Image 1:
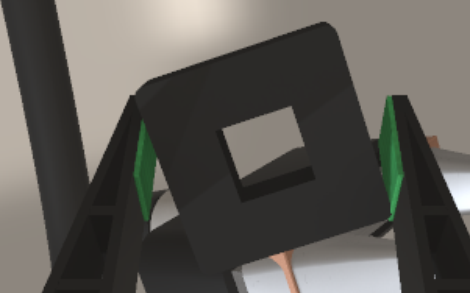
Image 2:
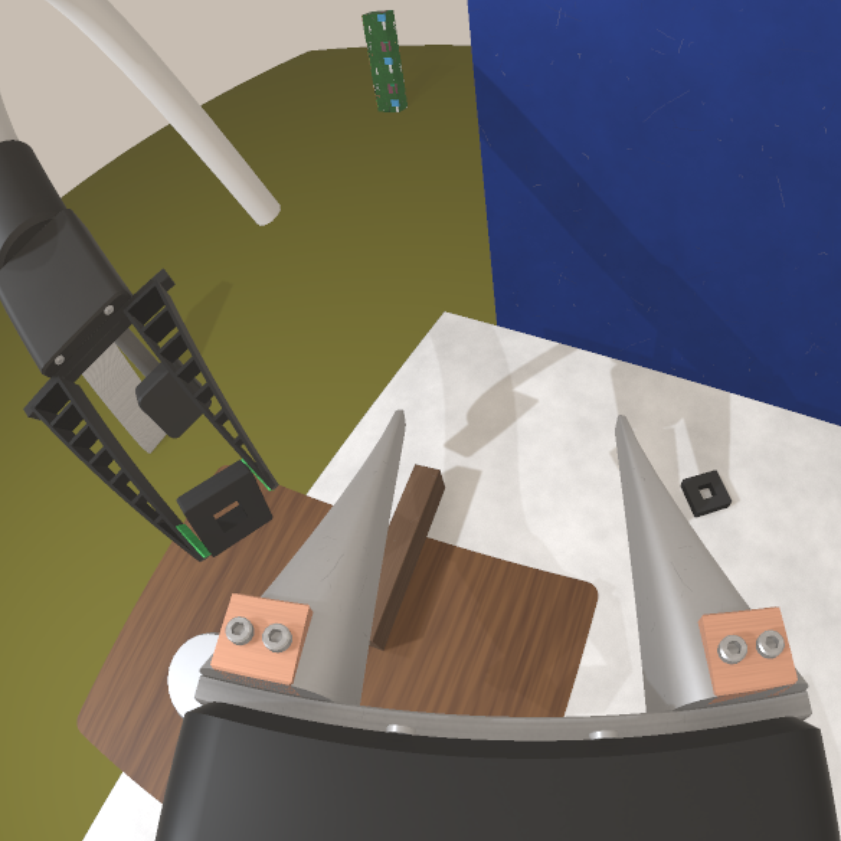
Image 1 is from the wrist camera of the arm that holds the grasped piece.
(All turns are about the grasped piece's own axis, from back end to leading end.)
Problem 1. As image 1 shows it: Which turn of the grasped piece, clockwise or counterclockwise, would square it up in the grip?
clockwise
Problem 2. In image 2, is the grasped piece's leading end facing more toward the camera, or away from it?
toward
